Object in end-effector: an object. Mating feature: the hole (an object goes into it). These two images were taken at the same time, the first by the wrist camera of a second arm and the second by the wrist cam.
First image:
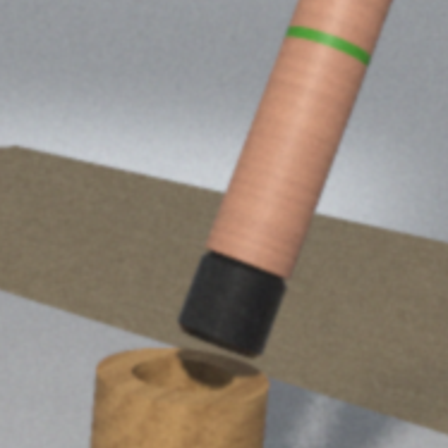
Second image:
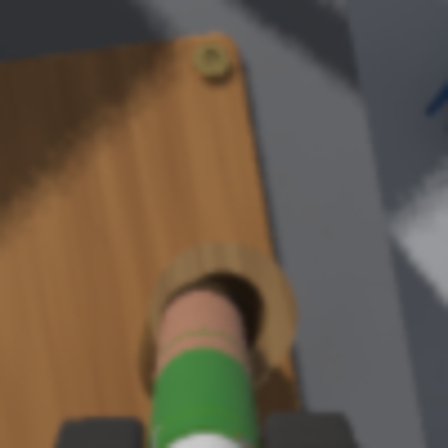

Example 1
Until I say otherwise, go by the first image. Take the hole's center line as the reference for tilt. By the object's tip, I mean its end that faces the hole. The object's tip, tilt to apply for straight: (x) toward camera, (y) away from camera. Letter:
y
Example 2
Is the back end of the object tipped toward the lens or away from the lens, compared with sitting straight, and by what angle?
Away from the lens, 15°
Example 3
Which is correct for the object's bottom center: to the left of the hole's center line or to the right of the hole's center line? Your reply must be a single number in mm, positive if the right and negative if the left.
4.0
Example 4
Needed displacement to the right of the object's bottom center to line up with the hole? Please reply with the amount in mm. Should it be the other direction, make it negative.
-4.0
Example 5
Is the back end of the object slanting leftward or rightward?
It slants rightward.
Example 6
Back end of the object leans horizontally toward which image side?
Right
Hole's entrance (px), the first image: (182, 374)
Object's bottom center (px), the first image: (216, 345)
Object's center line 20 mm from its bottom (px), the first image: (272, 196)
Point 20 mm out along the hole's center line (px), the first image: (196, 220)
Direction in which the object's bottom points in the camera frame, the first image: [-0.36, 0.92, -0.16]
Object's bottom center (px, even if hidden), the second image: (201, 318)
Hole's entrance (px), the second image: (223, 313)
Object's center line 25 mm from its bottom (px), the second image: (202, 352)
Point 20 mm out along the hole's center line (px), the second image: (237, 285)
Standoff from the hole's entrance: 4.5 mm
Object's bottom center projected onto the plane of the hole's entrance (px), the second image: (198, 324)
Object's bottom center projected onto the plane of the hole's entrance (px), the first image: (213, 380)
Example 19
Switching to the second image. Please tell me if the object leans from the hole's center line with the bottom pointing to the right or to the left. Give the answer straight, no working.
Right
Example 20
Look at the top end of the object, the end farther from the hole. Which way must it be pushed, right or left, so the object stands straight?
Right
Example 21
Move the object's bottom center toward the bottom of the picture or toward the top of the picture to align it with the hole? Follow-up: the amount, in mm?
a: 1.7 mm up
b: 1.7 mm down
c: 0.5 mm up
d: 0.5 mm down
a
